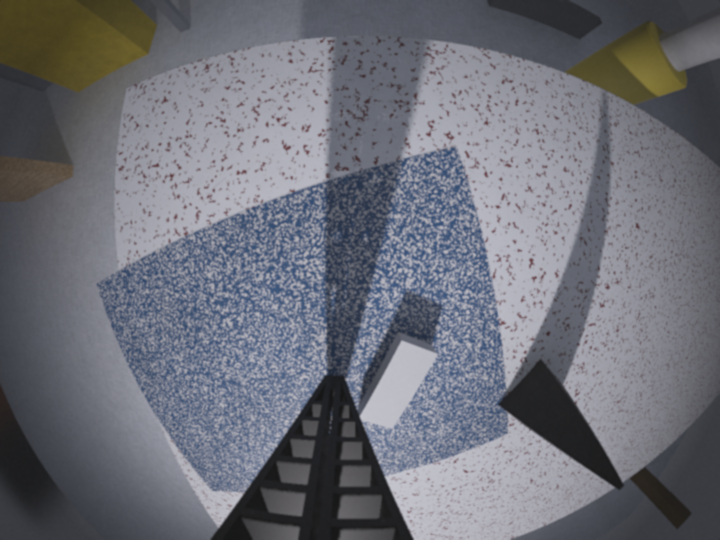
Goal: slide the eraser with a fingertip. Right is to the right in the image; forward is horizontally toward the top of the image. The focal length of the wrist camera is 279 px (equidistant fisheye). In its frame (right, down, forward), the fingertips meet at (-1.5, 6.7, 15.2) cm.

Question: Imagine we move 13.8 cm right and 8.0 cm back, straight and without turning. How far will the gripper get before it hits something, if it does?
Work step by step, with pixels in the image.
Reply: Path of the gripper's tip: (334, 386) to (513, 452)
Height above the table: 0.5 cm to 0.5 cm
After 1.2 cm, a finger hits the eraser at (363, 412).
Answer: About 1.2 cm
